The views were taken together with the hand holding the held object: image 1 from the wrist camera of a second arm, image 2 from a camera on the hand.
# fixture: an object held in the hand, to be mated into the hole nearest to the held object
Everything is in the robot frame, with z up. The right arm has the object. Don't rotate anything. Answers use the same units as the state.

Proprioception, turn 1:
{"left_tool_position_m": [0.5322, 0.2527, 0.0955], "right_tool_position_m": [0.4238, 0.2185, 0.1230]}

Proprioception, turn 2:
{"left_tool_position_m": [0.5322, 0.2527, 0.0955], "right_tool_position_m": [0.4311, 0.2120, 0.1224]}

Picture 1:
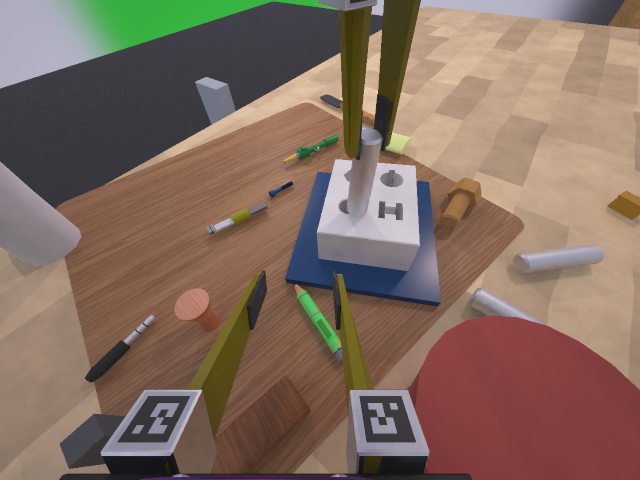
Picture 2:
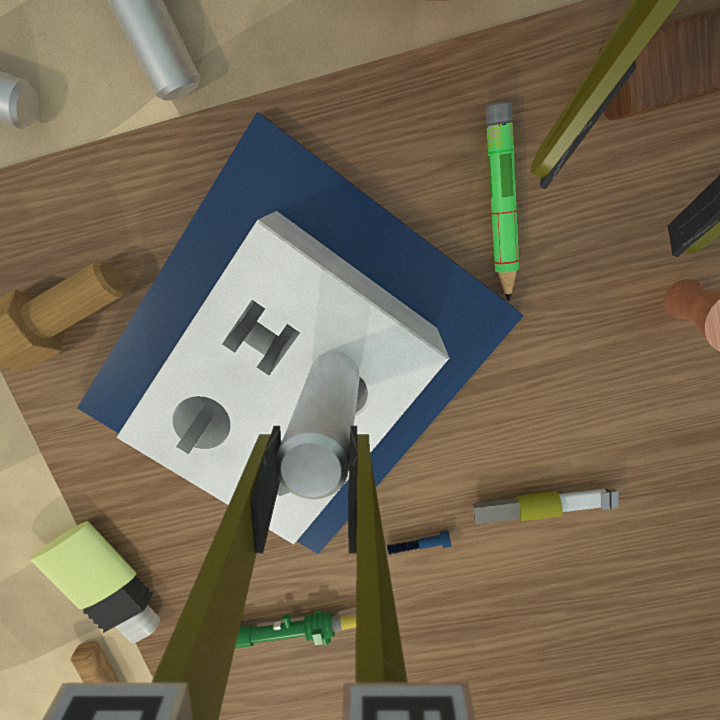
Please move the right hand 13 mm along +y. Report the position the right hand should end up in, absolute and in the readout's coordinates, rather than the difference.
[0.4311, 0.2250, 0.1224]
